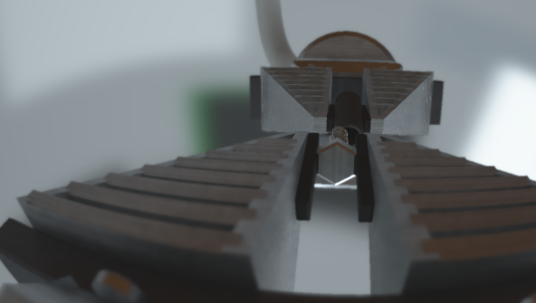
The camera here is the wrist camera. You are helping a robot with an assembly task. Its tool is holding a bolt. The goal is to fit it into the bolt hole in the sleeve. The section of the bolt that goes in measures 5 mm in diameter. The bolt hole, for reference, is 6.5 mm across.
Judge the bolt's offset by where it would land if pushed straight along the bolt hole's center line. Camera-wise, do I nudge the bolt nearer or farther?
farther
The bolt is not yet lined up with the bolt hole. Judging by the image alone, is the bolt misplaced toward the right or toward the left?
Toward the left
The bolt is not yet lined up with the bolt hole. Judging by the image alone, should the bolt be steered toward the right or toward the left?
Toward the right
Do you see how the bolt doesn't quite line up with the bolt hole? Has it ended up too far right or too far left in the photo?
It's ended up too far left.
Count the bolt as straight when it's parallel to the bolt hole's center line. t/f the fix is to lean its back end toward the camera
false
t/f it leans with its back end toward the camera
true
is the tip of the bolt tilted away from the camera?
yes
